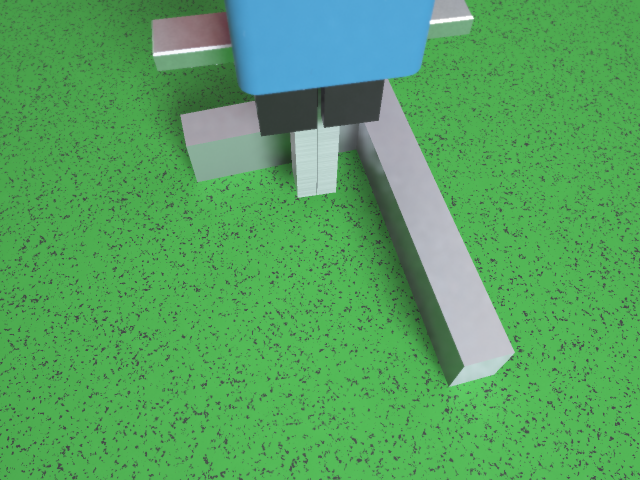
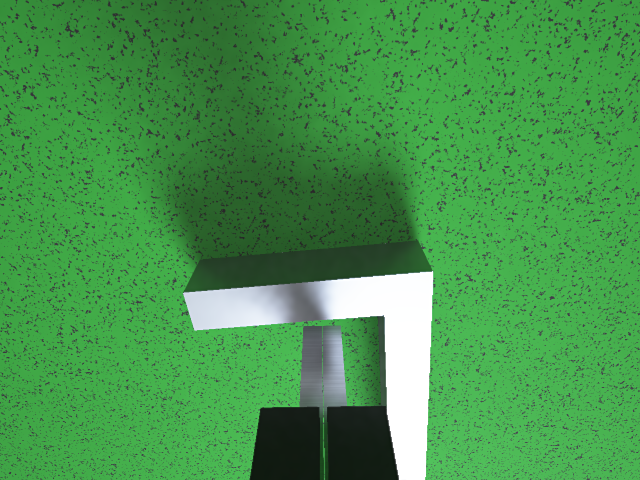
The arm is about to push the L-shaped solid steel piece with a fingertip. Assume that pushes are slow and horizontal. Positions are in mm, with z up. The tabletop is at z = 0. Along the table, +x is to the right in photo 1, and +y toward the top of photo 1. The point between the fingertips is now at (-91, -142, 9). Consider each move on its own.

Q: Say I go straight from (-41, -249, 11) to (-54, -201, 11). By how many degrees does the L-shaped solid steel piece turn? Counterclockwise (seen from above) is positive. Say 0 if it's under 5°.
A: 0

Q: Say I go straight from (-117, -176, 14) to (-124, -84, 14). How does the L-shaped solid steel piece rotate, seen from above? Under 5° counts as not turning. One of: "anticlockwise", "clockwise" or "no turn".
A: clockwise

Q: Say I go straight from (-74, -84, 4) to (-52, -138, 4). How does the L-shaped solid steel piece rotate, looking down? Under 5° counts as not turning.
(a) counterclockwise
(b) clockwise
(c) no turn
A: b

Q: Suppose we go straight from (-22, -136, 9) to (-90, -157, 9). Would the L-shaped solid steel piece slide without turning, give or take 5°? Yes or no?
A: No

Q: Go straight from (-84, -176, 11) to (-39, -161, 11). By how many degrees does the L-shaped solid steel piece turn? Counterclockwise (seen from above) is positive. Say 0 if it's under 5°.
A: 21

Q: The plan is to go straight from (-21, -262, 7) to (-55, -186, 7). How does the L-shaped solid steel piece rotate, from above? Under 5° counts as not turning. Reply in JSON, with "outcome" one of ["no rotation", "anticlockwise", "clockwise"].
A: {"outcome": "no rotation"}

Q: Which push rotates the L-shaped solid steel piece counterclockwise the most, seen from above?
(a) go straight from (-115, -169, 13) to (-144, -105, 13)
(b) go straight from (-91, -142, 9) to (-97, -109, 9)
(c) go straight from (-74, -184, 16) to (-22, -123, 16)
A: (c)

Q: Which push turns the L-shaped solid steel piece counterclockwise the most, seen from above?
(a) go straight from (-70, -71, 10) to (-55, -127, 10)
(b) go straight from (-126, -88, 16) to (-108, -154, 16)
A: (b)
